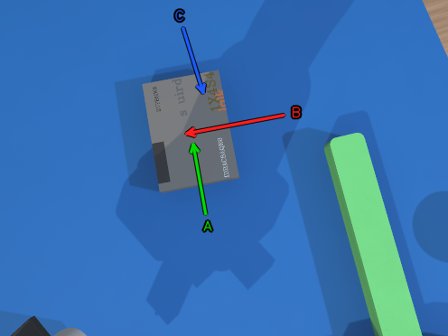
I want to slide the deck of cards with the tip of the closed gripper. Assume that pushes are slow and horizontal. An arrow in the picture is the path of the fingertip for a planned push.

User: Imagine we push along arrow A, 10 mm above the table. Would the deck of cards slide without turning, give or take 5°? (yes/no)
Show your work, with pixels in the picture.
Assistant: The push goes from (205, 213) to (193, 144).
In the picture, it goes mostly up.
The center of mass is at (191, 131).
The push's line passes through the center of mass.
Pushing up, through the center of mass, slides it with almost no turn.
Answer: yes
